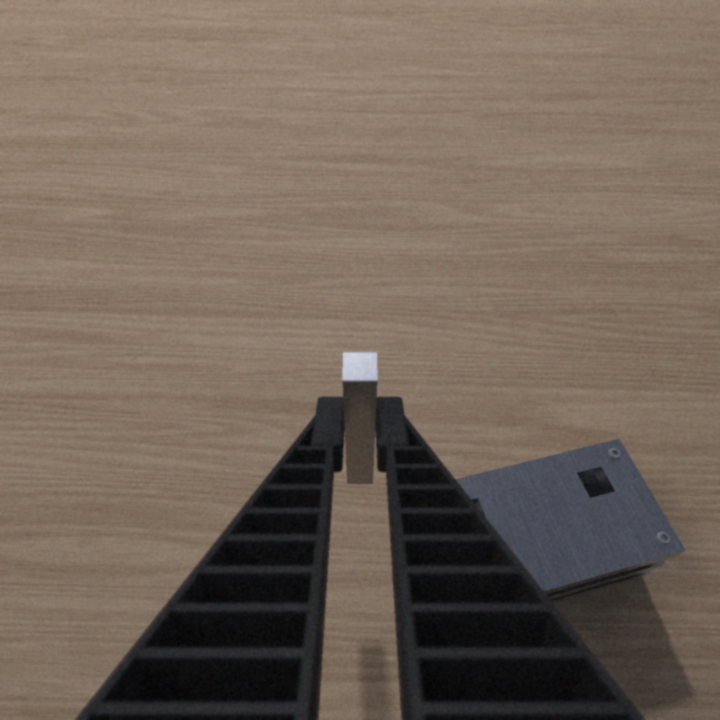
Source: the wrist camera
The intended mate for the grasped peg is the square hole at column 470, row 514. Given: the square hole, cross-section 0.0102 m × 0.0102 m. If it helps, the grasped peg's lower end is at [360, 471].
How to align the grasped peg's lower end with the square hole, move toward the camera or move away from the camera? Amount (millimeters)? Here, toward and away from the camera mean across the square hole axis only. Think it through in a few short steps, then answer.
Lower end at [360, 471], square hole at [470, 514]
Gap along the axis ≈ 10.5 mm
Pushed straight in, it lands at [360, 483]
Its miss has a component of 3.3 px away from the camera
Scale that way ≈ 2.63 px/mm
Offset = 3.3 / 2.63 = 1.3 mm
So: toward, 1.3 mm
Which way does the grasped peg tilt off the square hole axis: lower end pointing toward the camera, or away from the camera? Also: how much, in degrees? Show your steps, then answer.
If it were straight, the grasped peg would be seen about 24° from end-on
It's seen about 26° from end-on
Its top leans 26 - 24 = 2° away from the camera, so its lower end points toward the camera
So: toward, 2°
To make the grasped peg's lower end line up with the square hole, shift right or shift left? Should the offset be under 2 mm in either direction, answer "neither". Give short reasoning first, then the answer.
Lower end at [360, 471], square hole at [470, 514]
Gap along the axis ≈ 10.5 mm
Pushed straight in, it lands at [360, 483]
Its miss has a component of 114.1 px left
Scale that way ≈ 2.8 px/mm
Offset = 114.1 / 2.8 = 40.8 mm
So: right
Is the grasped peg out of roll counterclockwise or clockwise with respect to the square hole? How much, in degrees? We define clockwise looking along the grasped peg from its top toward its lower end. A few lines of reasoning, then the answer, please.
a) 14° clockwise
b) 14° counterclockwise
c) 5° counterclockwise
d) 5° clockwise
Across its lower end, its midline runs from [347, 471] to [372, 471]
Matched to the square hole, that would run from [347, 474] to [372, 469]
So it's rolled about 14° clockwise
So: a
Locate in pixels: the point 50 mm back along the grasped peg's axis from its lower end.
[359, 392]
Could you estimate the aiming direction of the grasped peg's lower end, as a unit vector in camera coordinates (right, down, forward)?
[0.00, 0.61, 0.80]
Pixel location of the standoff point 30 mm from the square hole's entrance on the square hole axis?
[485, 480]
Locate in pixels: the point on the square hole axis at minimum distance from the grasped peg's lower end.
[475, 503]
